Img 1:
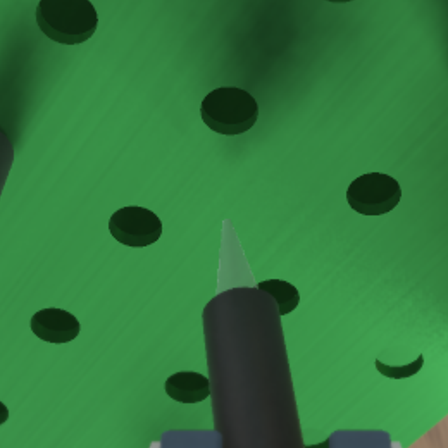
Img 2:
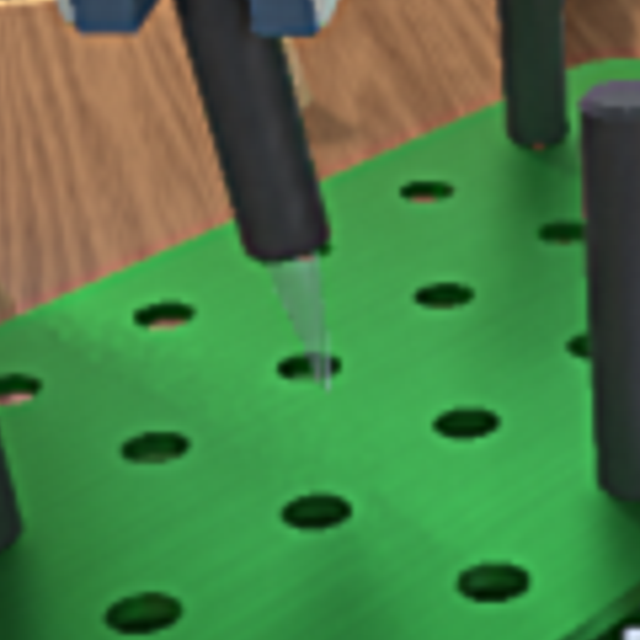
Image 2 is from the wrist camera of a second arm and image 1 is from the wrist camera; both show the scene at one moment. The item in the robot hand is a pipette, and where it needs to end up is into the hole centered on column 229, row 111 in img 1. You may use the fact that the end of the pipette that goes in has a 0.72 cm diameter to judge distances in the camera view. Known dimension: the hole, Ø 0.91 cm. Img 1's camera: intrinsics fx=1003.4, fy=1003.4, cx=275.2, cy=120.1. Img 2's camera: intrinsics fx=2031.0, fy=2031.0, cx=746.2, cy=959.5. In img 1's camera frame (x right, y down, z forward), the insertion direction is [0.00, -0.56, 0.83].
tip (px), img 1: (227, 221)
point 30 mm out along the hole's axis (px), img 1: (220, 236)
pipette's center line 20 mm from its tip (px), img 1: (241, 320)
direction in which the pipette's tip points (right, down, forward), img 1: [-0.14, -0.62, 0.77]
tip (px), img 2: (327, 389)
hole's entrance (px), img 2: (316, 511)
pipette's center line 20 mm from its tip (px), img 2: (284, 231)
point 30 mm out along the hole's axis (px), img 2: (281, 280)
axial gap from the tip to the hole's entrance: 9.2 mm
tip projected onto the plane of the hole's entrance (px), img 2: (336, 454)
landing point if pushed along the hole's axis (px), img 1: (229, 186)

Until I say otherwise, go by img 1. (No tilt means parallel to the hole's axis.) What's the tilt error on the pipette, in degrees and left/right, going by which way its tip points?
8° left

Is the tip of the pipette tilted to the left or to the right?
The tip is tilted to the left.

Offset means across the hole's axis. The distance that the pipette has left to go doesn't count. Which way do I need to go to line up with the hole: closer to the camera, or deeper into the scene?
Closer to the camera.

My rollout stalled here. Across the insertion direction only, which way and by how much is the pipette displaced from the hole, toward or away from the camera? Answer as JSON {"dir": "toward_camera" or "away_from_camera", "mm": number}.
{"dir": "away_from_camera", "mm": 14.8}

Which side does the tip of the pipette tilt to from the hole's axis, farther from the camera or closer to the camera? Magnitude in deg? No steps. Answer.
4° closer

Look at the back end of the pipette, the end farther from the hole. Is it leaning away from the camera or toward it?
Away

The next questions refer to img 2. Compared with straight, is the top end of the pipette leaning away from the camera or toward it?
Away

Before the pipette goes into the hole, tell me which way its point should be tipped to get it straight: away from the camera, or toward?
Away
